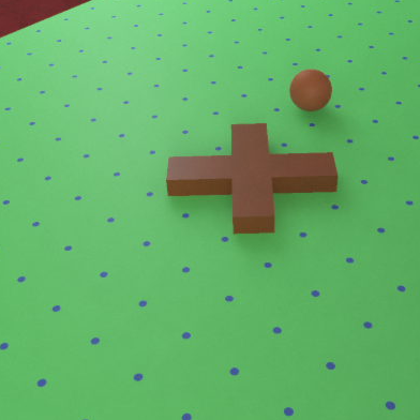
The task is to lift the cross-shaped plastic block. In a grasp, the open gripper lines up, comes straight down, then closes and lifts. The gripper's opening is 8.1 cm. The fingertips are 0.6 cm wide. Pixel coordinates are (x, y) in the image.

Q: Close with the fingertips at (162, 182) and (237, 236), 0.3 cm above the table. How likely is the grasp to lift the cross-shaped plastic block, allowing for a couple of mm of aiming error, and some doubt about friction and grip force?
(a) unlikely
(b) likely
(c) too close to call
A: a
